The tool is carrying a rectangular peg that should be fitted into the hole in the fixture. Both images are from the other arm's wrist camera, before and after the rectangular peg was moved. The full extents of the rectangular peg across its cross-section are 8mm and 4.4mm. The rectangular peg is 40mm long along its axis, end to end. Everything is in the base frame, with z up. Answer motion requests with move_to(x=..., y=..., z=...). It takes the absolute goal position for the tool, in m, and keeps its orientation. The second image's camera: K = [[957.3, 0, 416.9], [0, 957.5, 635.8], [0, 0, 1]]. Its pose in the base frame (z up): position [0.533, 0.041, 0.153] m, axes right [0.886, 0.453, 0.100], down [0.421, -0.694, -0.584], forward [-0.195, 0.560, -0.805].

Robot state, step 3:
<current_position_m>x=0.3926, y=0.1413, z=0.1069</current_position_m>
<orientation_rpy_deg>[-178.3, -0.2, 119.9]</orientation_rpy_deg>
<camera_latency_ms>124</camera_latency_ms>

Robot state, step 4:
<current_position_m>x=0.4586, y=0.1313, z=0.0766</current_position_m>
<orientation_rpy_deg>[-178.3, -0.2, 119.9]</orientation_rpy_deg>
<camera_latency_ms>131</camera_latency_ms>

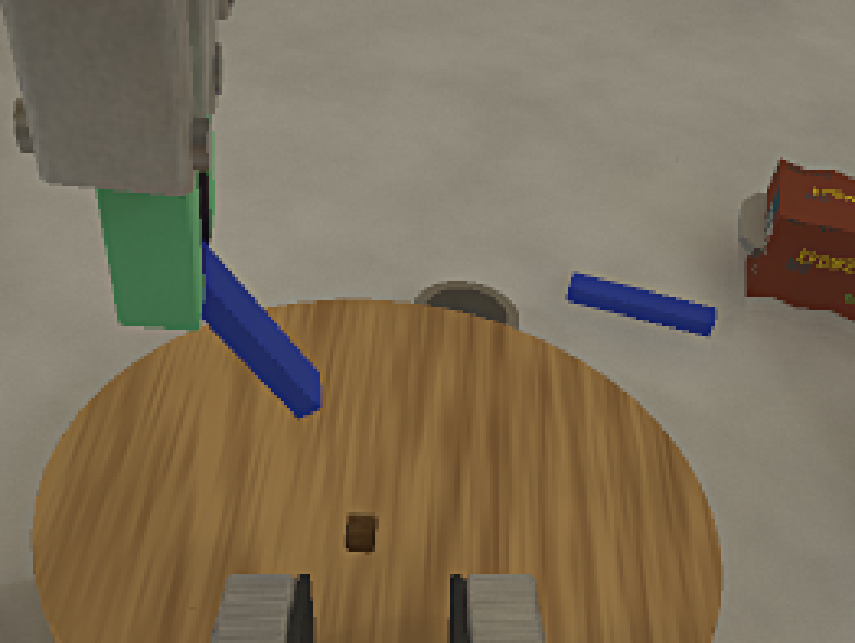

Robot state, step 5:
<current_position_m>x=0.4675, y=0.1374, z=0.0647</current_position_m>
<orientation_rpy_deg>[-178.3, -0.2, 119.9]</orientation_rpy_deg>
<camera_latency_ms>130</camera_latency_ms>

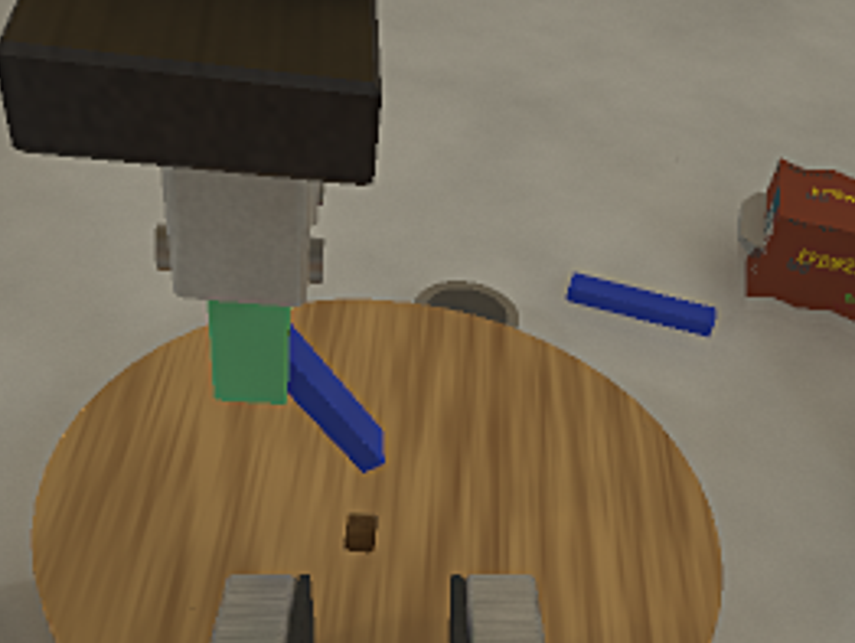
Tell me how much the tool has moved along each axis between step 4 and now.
x=0.0089, y=0.0061, z=-0.0119
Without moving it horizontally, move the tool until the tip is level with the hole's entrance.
move_to(x=0.4675, y=0.1374, z=0.0458)
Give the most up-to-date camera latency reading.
130 ms
